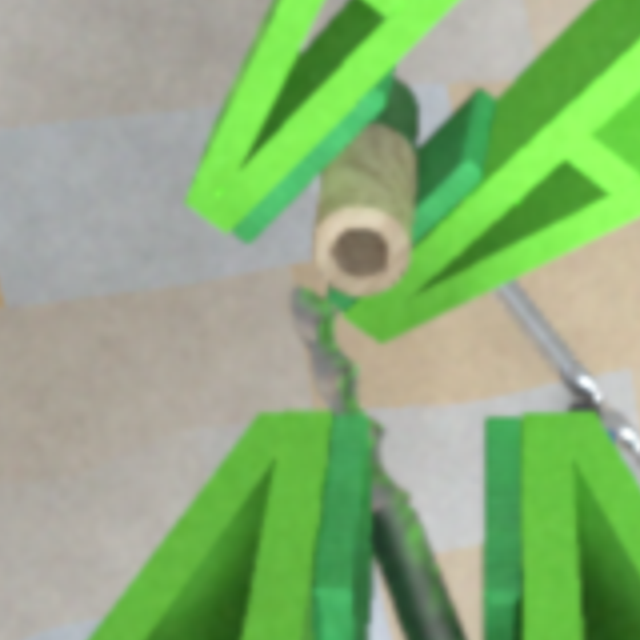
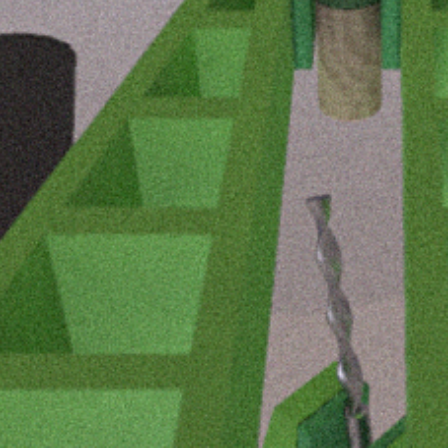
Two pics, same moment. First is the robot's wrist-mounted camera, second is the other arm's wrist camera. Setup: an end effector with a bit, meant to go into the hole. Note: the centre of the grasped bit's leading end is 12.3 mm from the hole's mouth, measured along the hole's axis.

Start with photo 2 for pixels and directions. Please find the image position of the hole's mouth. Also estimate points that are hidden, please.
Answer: [350, 106]
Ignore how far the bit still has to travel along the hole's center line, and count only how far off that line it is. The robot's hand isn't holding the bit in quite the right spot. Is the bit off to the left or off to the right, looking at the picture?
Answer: It's off to the left.
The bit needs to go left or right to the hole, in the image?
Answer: Right
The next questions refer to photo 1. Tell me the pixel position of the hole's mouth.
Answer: [360, 254]
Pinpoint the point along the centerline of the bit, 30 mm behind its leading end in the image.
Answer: [396, 534]
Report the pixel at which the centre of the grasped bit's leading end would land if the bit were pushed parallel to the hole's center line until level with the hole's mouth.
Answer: [322, 216]
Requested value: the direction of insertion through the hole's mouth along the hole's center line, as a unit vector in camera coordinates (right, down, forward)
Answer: [0.00, -0.59, 0.81]
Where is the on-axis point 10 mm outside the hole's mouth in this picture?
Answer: [353, 323]
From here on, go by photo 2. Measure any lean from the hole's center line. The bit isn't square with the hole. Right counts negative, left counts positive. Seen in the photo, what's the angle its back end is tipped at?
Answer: -8°
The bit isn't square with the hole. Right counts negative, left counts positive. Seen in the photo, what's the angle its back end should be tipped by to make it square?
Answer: 8°
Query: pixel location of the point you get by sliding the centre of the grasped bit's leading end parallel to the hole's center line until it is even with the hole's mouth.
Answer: [315, 109]
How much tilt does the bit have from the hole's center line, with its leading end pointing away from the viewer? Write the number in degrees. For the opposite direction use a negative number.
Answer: +11
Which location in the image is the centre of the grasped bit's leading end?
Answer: [317, 197]
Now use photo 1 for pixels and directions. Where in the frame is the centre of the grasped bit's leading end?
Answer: [310, 301]
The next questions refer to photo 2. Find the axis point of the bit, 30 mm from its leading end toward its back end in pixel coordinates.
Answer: [357, 416]
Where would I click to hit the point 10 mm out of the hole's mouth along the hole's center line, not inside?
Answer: [351, 178]
